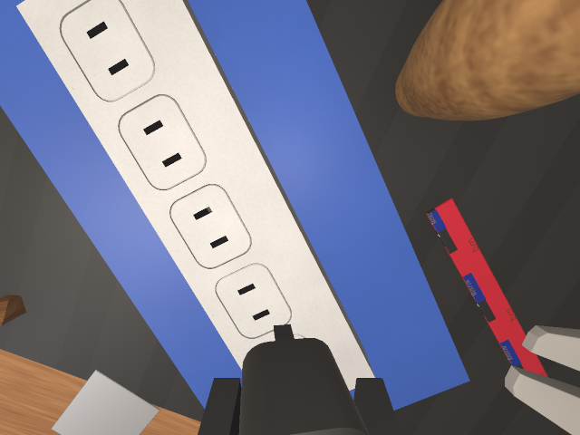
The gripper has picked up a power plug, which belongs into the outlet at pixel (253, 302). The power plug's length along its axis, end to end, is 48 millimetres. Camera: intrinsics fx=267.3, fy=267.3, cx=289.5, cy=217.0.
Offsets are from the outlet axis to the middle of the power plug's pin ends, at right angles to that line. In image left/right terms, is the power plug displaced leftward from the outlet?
No
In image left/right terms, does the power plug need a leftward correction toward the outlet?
Yes
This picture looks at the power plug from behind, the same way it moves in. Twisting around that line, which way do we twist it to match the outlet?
Counterclockwise.
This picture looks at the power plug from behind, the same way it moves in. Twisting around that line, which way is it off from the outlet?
Clockwise.
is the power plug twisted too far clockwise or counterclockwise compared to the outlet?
clockwise
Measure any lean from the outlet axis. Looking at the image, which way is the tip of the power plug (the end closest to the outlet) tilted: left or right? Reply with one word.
left
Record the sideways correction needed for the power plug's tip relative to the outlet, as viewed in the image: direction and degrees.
Right, 8°
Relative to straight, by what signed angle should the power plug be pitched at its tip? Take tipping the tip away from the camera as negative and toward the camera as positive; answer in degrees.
+4°
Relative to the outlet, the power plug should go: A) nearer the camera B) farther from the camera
A
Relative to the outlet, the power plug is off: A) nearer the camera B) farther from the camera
B
